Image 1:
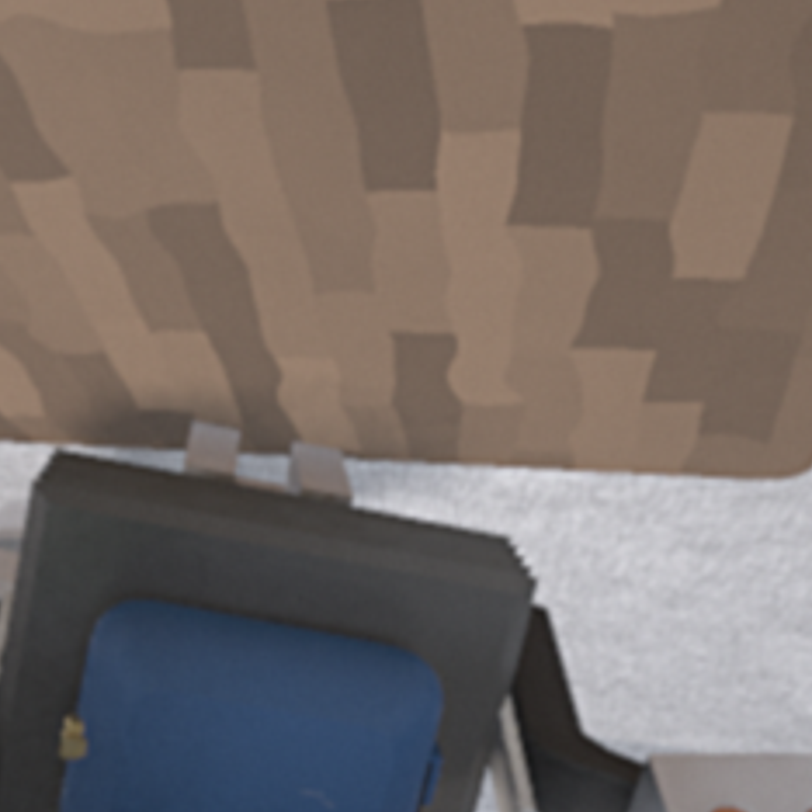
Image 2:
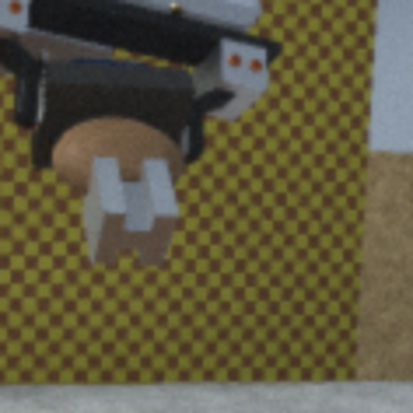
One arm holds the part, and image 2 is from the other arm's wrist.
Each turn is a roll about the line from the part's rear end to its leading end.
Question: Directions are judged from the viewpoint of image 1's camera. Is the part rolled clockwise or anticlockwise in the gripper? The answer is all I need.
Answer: clockwise

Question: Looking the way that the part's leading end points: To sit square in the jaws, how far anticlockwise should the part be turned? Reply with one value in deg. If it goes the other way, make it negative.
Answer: 11

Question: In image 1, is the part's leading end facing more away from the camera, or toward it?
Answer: away
